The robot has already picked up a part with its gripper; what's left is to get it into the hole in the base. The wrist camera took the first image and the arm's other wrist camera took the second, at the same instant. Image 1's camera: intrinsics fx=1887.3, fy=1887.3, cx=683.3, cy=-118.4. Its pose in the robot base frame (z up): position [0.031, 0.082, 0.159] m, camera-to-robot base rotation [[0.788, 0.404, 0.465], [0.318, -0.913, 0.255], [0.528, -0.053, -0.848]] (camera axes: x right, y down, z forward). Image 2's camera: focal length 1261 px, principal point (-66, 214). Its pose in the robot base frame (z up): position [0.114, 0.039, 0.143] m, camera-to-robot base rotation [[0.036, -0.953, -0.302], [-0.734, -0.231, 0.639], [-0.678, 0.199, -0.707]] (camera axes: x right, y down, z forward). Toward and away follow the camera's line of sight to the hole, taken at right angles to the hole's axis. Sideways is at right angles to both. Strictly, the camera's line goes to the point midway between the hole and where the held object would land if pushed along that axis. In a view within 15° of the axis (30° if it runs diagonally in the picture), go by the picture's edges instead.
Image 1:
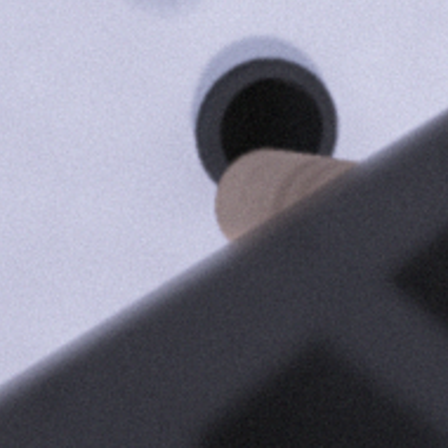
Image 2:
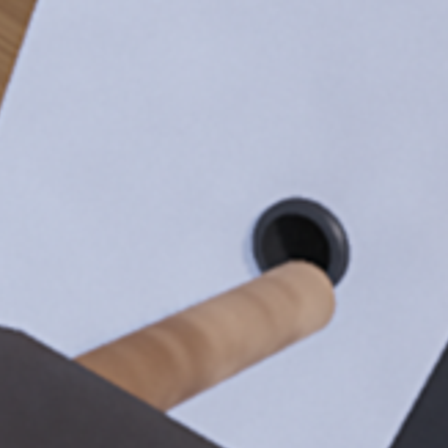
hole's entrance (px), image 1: (272, 131)
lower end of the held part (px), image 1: (265, 202)
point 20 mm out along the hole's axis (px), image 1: (387, 151)
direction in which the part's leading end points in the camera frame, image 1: [-0.54, 0.07, 0.84]
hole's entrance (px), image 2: (295, 250)
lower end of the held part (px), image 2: (301, 298)
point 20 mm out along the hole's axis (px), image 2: (183, 301)
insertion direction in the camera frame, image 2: [0.68, -0.20, 0.71]
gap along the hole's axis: 7.8 mm
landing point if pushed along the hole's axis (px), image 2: (340, 277)
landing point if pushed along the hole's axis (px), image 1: (226, 191)
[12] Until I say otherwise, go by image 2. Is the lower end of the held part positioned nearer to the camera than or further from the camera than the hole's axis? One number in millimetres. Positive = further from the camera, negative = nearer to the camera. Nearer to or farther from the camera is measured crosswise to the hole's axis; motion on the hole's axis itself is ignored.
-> -2.8
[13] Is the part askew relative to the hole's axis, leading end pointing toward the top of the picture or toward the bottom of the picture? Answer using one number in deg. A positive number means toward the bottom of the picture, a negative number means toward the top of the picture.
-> 1
